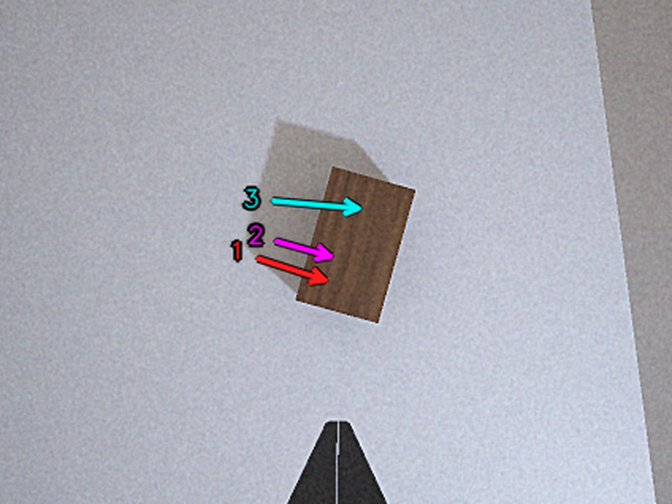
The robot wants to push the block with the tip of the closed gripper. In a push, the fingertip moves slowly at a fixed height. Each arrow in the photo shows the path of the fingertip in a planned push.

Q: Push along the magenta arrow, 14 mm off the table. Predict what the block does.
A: It slides, and turns counterclockwise by about 25° (seen from above).
